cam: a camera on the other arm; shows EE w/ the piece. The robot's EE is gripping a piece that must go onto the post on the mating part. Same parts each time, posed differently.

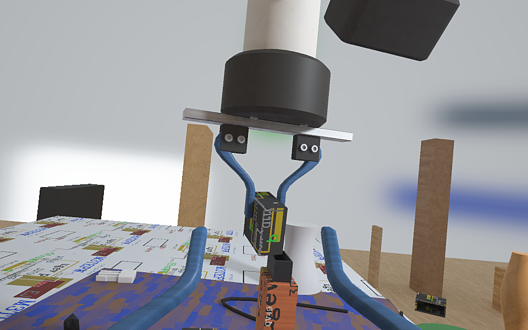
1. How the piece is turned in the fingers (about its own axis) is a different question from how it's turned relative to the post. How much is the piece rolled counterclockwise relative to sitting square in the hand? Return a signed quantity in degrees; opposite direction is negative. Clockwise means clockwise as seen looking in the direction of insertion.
0
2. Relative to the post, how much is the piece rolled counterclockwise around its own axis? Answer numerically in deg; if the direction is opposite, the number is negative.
12
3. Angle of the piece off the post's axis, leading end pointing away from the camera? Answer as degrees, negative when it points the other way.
12
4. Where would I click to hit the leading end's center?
(261, 243)
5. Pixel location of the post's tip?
(279, 255)

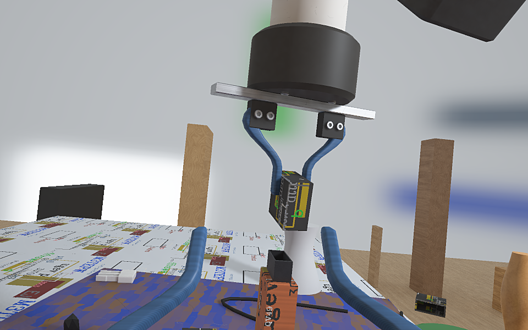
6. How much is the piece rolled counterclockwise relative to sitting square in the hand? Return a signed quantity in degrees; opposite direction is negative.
-9
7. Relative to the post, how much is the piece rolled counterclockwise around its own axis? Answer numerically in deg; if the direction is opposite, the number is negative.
7
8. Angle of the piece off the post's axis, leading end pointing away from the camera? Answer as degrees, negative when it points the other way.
11
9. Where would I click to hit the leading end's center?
(286, 221)
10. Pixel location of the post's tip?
(279, 255)

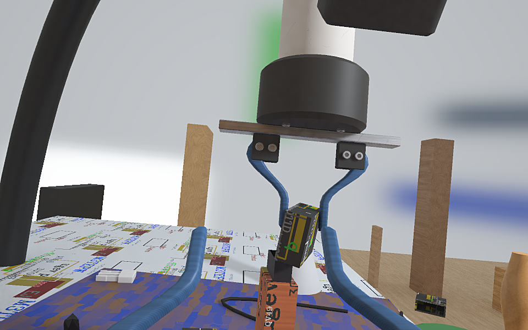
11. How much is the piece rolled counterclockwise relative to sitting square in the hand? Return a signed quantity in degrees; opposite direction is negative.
-23
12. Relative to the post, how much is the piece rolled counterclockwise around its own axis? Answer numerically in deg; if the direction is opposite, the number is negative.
-26
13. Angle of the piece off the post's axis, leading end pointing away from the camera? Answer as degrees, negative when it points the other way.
7
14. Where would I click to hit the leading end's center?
(294, 255)
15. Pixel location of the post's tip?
(279, 255)

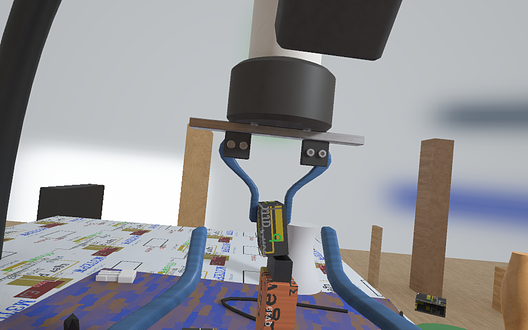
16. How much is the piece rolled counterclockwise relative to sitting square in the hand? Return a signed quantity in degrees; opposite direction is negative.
0
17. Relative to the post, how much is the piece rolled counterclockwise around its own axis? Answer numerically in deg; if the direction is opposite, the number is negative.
-1
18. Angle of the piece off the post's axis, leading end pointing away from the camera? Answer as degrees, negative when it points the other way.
1
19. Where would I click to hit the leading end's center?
(272, 249)
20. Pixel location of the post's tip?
(279, 255)

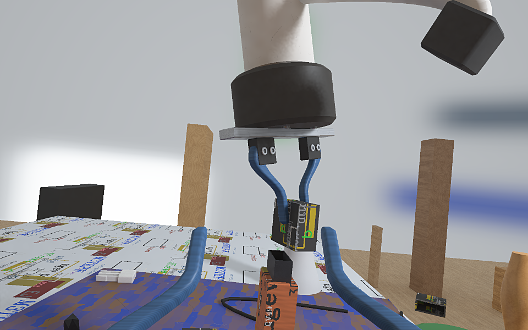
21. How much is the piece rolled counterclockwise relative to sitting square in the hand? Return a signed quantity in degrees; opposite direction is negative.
-27
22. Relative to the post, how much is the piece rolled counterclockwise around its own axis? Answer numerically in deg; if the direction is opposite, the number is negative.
17
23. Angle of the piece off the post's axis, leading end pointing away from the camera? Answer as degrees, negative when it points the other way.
0
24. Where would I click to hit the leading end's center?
(292, 245)
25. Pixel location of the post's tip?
(279, 255)

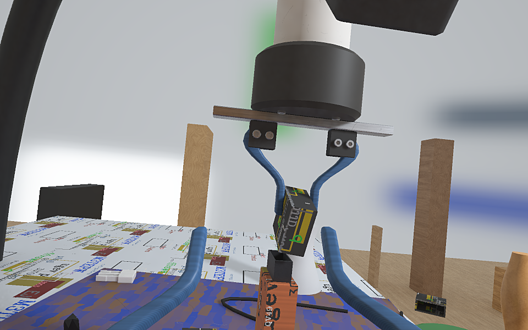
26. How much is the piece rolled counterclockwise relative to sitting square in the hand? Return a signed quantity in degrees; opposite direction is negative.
-1
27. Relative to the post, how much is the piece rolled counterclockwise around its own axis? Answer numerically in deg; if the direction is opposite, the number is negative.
0
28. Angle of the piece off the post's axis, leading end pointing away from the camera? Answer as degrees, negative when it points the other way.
16
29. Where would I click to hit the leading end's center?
(286, 240)
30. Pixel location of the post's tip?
(279, 255)

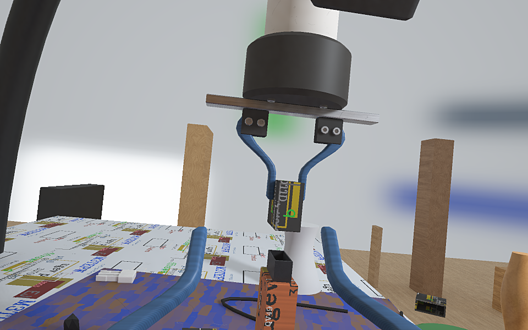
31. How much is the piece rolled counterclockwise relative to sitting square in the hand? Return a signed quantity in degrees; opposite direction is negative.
0
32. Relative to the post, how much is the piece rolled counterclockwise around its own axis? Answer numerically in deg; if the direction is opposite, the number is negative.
0
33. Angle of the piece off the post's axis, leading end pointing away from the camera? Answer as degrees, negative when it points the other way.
0
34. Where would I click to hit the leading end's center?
(282, 227)
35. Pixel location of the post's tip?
(279, 255)

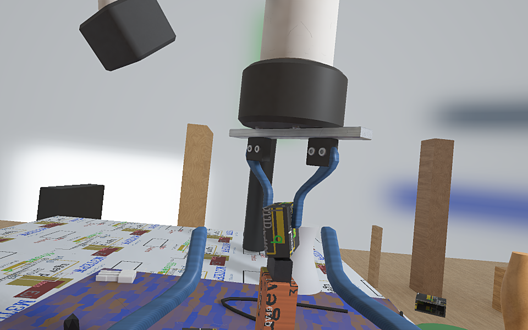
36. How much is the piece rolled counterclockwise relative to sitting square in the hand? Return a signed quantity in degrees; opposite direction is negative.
32
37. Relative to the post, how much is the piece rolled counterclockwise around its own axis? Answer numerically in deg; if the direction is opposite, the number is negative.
-22
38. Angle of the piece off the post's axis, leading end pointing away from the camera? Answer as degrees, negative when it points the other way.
1
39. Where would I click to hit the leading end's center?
(283, 250)
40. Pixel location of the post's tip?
(279, 255)
